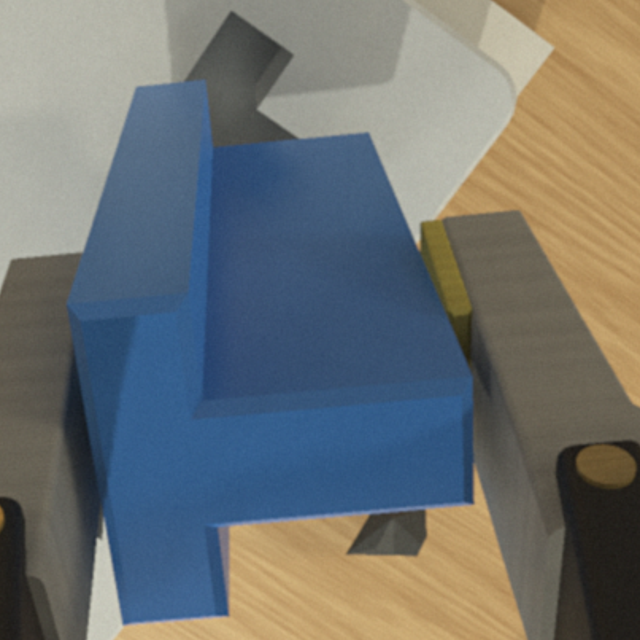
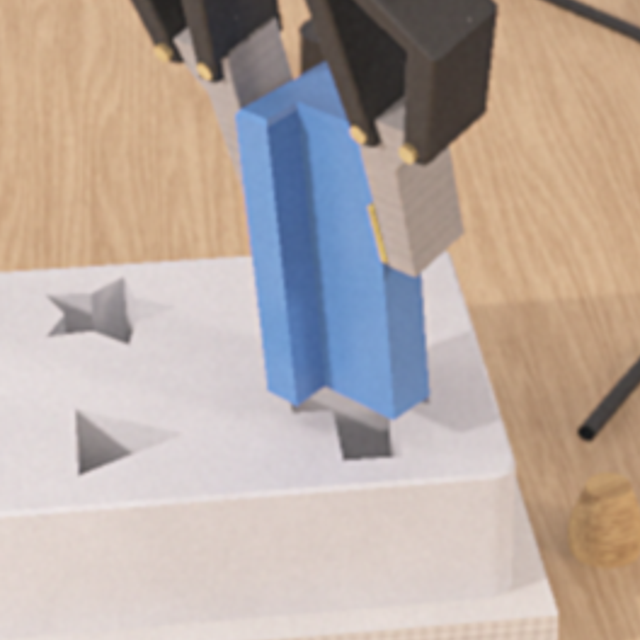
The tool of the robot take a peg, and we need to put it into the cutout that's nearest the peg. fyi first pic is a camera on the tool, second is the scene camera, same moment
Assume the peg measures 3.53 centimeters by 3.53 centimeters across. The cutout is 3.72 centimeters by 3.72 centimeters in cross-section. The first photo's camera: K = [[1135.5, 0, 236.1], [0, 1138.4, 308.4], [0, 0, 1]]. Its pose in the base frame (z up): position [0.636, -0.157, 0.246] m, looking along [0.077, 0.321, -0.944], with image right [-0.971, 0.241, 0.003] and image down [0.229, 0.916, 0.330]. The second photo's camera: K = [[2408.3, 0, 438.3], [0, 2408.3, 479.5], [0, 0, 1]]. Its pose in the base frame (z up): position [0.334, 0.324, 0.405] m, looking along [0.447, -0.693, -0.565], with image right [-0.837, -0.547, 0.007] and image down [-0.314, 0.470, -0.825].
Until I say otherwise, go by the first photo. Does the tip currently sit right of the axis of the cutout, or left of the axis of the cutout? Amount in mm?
0 mm

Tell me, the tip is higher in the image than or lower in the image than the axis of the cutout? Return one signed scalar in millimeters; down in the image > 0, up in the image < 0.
0

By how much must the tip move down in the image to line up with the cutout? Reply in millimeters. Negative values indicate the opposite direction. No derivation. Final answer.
0

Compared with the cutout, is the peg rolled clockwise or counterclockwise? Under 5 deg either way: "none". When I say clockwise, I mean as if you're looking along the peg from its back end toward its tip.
Counterclockwise

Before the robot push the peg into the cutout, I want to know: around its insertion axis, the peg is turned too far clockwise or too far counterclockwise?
Too far counterclockwise

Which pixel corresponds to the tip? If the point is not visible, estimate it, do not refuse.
(260, 182)

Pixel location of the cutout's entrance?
(259, 167)

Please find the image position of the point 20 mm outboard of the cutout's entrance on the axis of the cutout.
(262, 195)

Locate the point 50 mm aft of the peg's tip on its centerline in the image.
(271, 310)

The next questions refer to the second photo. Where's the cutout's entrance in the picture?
(364, 420)

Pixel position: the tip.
(362, 387)

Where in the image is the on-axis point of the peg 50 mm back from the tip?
(348, 225)

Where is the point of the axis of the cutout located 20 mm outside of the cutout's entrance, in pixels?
(363, 355)

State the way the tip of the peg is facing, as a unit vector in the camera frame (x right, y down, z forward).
[0.05, 0.79, 0.61]

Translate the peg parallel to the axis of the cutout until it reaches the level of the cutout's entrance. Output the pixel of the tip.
(363, 420)

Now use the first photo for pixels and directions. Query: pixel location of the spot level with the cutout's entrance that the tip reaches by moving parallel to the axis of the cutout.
(259, 169)
